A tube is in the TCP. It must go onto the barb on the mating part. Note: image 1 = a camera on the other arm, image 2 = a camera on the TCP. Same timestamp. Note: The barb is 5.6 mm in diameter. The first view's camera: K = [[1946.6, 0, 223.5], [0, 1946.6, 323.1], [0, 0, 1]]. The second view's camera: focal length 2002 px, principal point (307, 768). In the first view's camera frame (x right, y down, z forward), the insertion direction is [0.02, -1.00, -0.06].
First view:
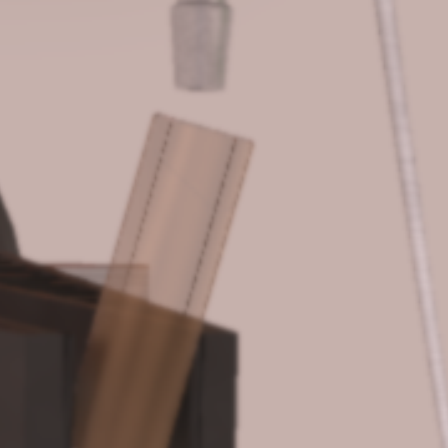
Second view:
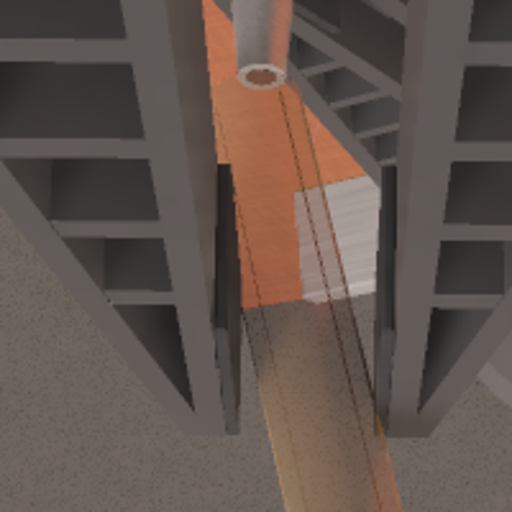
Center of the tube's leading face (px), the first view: (204, 126)
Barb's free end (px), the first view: (200, 89)
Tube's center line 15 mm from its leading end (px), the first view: (157, 290)
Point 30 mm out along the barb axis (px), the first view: (192, 433)
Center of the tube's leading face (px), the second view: (249, 103)
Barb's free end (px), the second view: (261, 76)
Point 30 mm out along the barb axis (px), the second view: (255, 394)
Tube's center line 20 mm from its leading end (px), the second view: (293, 293)
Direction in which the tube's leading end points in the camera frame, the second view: [-0.20, -0.92, 0.34]
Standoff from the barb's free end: 3 mm
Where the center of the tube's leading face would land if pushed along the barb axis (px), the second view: (249, 71)
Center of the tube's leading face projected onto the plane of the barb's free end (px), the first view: (205, 90)
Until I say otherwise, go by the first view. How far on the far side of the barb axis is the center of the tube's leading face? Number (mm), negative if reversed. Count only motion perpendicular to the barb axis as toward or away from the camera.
1
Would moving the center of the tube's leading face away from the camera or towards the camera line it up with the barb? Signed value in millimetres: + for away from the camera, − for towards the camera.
-1
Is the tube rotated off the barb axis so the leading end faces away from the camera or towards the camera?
Towards
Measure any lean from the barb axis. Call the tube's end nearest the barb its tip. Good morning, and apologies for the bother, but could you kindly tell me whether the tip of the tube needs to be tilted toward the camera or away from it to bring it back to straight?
Away
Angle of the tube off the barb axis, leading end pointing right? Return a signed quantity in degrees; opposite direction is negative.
14.9
